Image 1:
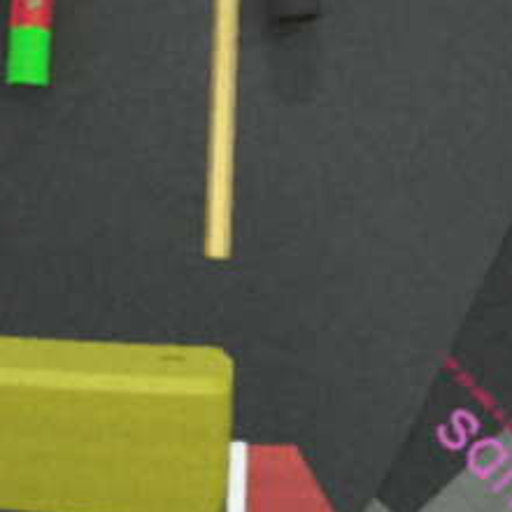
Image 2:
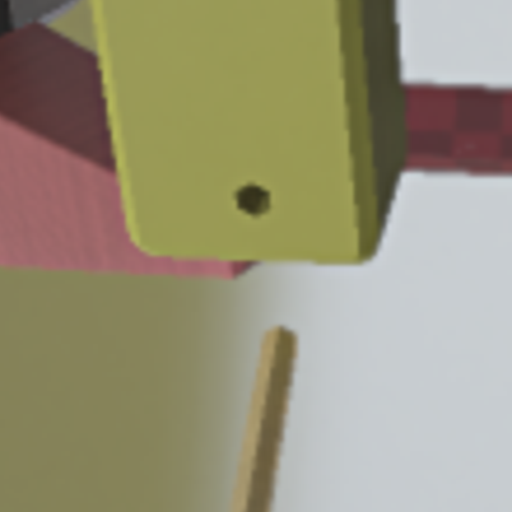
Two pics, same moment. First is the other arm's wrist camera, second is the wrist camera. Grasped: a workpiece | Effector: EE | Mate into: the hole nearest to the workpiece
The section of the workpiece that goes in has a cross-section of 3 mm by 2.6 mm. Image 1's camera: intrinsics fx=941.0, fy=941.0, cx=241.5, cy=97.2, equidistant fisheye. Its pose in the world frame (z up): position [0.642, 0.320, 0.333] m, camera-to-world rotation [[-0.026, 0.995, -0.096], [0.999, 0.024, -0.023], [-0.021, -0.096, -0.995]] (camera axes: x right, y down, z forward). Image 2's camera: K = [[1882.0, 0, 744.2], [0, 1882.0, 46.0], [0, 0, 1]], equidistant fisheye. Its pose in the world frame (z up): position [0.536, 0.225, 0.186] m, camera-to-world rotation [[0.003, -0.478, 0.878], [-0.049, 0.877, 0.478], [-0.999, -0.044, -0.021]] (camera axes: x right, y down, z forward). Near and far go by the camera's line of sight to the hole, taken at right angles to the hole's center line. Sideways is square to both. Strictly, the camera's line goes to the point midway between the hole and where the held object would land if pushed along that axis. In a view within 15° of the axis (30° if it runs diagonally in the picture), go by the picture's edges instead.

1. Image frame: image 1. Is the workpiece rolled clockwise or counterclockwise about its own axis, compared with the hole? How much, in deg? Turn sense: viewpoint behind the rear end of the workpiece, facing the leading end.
Can't tell exactly from this view: probably between 11° clockwise and 21° counterclockwise. I'd look again from closer, or from another side.
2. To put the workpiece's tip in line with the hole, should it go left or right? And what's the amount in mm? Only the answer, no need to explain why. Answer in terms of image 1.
Left, 5.2 mm
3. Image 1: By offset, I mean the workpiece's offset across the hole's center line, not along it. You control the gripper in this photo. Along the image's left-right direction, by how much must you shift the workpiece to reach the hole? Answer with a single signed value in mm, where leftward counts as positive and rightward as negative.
+5.2 mm
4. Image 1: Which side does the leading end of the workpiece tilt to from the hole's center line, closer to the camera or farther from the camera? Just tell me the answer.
Closer
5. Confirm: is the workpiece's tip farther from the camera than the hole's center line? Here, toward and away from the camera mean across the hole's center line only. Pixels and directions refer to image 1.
Yes
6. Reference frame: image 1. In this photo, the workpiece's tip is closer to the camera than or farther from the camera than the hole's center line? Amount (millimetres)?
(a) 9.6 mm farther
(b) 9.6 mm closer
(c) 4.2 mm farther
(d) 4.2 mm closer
c
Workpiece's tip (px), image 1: [217, 257]
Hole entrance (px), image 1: [171, 358]
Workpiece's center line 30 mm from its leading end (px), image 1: [225, 18]
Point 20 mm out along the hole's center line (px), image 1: [175, 190]
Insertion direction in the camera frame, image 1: [-0.03, 1.00, -0.09]
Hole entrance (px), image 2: [253, 200]
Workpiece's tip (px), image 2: [281, 338]
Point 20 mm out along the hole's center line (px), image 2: [192, 348]
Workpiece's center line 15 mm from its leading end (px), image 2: [258, 466]
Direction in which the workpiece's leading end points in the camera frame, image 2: [-0.09, -0.48, 0.87]
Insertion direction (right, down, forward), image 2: [0.01, -0.48, 0.88]
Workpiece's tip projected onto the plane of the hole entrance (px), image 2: [311, 252]
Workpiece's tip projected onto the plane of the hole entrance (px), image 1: [214, 353]
